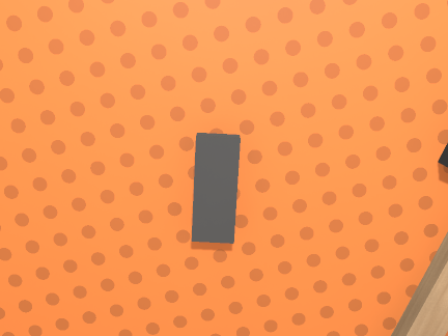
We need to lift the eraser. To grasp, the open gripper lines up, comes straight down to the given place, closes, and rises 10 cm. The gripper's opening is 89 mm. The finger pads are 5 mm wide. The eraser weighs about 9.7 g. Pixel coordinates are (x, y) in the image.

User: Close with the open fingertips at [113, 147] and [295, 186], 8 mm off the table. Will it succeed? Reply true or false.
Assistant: true
